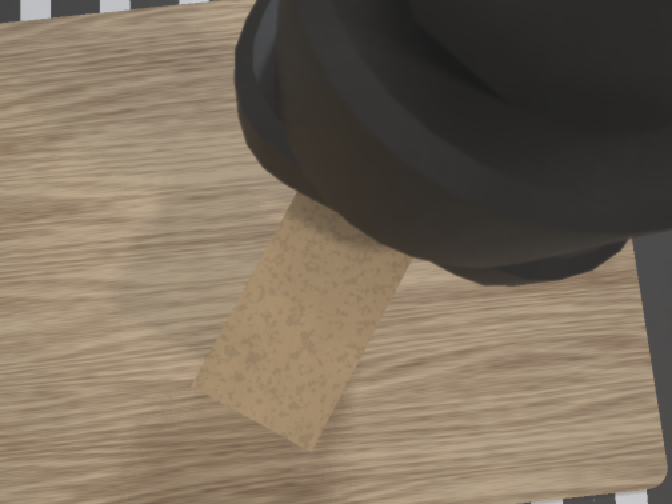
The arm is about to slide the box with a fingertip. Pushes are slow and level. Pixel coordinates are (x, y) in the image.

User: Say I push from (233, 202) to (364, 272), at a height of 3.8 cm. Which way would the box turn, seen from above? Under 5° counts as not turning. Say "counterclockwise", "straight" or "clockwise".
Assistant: clockwise
